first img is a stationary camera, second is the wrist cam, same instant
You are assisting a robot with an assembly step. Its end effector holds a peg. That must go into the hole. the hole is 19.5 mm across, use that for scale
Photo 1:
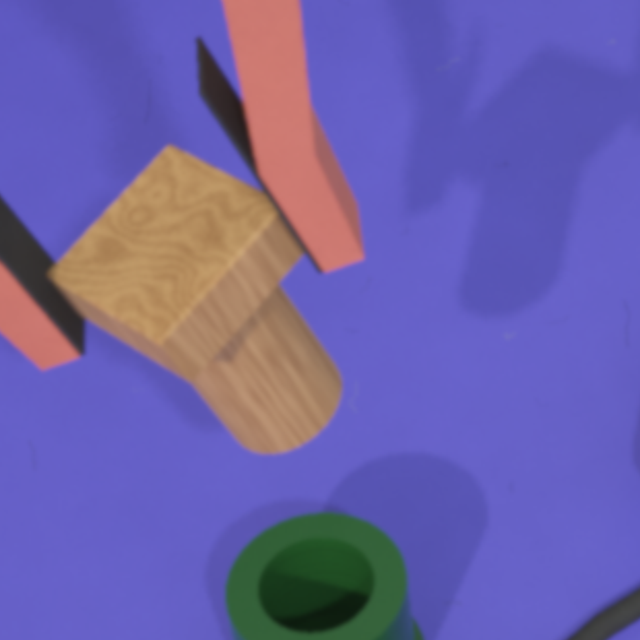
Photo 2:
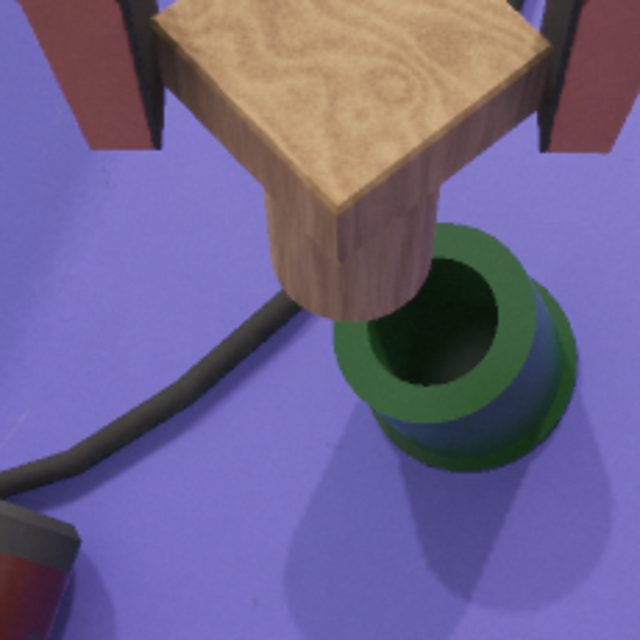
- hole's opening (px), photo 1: (316, 584)
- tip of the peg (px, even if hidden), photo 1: (290, 407)
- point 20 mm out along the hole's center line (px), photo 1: (304, 507)
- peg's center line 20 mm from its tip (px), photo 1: (236, 335)
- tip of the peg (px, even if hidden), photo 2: (351, 255)
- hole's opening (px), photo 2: (432, 321)
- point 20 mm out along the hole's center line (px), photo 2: (393, 274)
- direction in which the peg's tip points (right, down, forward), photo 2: [-0.03, 0.38, 0.93]
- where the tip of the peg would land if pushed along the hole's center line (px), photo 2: (434, 350)
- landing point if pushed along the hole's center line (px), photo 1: (313, 563)

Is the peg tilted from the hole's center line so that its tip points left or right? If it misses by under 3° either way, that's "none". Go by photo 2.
left

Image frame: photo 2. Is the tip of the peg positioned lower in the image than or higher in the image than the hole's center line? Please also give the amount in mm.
lower, 4.4 mm

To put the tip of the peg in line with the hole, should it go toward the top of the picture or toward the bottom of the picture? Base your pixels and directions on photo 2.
up

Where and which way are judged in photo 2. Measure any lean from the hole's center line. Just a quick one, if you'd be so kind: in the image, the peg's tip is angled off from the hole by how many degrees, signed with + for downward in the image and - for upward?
+6°

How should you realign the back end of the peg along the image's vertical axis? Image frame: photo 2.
Tilt it down

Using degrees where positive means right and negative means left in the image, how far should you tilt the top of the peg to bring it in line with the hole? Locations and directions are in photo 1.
18°

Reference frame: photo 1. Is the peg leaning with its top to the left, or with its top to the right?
Top to the left
